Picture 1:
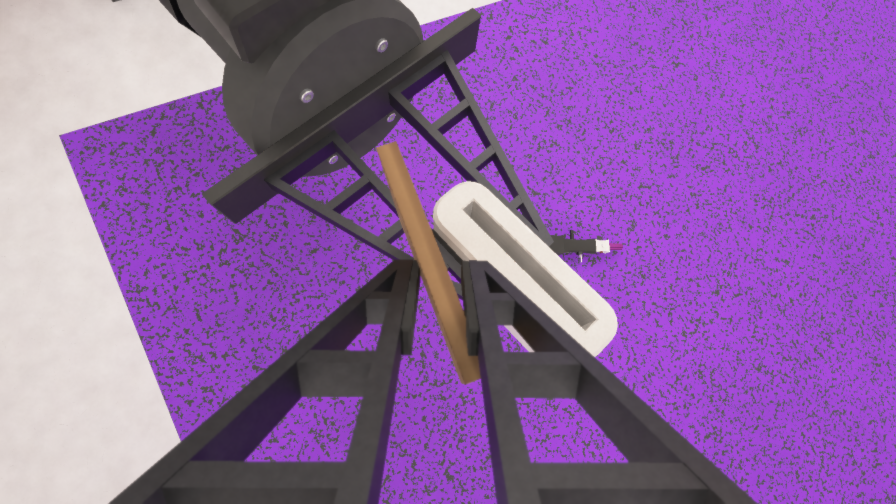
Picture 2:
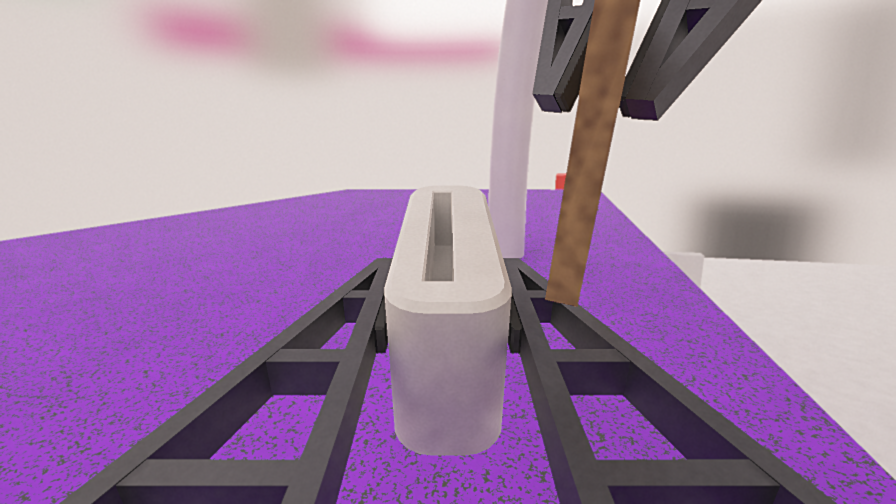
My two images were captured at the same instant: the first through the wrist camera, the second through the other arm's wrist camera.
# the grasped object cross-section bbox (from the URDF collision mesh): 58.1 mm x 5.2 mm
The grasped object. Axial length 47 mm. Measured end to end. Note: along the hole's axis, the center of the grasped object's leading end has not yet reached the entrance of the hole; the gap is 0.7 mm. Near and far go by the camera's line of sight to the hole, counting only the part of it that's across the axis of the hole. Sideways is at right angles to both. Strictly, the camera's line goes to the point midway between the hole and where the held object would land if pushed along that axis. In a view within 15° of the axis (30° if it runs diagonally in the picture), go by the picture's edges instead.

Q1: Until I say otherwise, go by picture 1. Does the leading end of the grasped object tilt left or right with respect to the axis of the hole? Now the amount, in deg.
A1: right, 1°

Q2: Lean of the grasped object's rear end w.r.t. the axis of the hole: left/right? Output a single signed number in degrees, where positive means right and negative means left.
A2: -1

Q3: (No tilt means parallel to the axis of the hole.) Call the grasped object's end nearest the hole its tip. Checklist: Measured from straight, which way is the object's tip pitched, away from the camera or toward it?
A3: The tip is pitched 2° away from the camera.

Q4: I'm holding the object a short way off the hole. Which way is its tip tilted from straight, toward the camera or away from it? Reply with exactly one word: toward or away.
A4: away

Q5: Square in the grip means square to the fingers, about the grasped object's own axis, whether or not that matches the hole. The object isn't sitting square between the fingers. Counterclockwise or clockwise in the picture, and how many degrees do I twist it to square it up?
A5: Clockwise, 21°

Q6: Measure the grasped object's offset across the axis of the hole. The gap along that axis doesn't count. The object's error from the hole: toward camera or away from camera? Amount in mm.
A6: Toward camera, 22.0 mm.

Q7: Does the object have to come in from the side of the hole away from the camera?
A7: No

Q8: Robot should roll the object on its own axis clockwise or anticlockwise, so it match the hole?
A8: anticlockwise

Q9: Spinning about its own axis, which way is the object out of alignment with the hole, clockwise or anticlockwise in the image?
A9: It's out clockwise.

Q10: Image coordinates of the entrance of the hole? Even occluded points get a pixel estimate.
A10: (526, 261)

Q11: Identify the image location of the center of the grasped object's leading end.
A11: (435, 293)

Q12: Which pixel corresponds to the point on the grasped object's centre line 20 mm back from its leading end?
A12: (433, 279)

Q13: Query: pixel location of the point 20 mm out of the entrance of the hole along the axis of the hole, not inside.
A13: (540, 241)

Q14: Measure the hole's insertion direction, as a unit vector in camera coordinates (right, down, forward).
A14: [-0.02, 0.33, 0.94]

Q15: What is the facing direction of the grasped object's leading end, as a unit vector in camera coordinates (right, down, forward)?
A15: [0.01, 0.30, 0.95]

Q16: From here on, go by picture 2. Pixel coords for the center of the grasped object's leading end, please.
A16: (578, 241)

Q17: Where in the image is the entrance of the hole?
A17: (441, 224)

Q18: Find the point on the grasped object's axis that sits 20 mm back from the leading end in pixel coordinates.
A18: (596, 150)

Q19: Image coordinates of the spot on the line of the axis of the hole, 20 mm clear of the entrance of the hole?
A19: (440, 142)

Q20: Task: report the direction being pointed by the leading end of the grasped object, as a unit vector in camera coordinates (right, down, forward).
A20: [-0.04, 0.91, 0.42]

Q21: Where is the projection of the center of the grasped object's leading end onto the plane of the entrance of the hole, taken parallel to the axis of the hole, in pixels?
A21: (578, 244)

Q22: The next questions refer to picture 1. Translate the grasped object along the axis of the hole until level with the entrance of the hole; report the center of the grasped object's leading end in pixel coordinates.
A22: (435, 294)

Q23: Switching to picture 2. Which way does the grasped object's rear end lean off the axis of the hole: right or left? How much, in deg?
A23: right, 2°

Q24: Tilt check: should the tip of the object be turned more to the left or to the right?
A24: right
